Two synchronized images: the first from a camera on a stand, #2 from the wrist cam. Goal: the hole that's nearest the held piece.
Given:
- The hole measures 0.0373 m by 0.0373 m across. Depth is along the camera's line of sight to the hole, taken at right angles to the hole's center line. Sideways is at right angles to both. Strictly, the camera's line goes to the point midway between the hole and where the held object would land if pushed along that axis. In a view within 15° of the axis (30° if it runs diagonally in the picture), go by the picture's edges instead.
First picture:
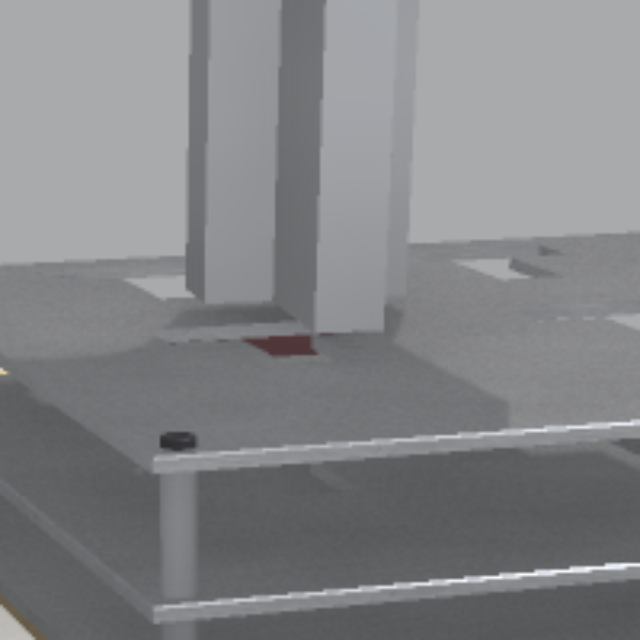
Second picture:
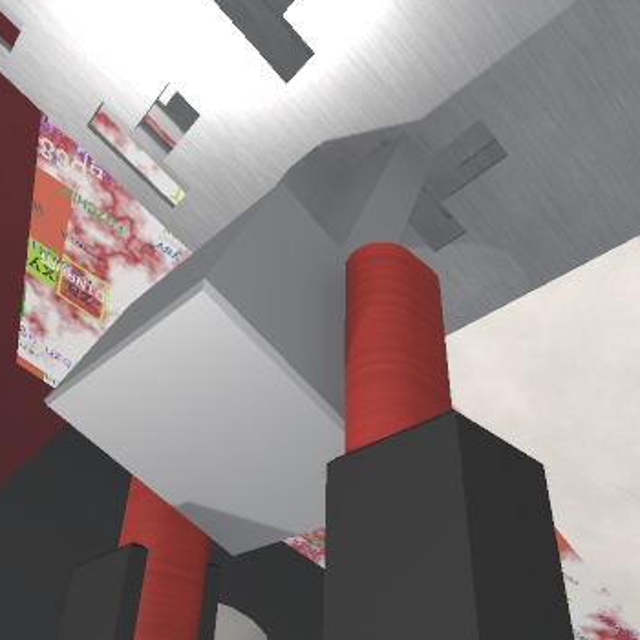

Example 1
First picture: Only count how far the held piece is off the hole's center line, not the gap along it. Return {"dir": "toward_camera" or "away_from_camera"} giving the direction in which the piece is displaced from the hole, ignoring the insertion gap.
{"dir": "away_from_camera"}
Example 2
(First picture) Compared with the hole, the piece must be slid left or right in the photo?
Left
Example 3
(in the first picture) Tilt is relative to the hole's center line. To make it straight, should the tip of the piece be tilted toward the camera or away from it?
The tip should be tilted 3° toward the camera.
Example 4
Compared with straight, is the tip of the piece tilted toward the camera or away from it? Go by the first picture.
The tip is tilted 3° away from the camera.
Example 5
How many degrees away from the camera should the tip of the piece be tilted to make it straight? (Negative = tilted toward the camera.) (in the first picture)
-3°
